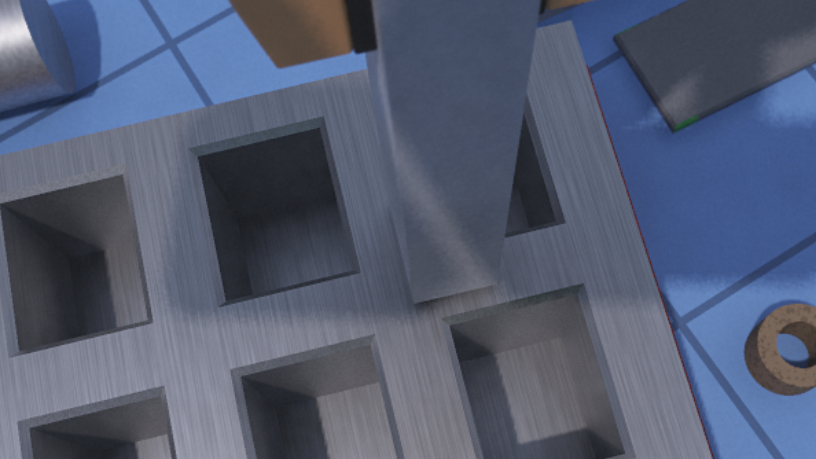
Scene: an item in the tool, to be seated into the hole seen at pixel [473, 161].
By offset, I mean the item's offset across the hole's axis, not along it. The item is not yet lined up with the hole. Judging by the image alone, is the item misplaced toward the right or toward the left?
Toward the left
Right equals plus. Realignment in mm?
5.3 mm
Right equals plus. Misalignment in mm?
-5.3 mm
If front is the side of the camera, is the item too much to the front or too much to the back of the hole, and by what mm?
Too much to the front, 14.0 mm.
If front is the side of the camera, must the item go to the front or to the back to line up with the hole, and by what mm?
To the back, 14.0 mm.
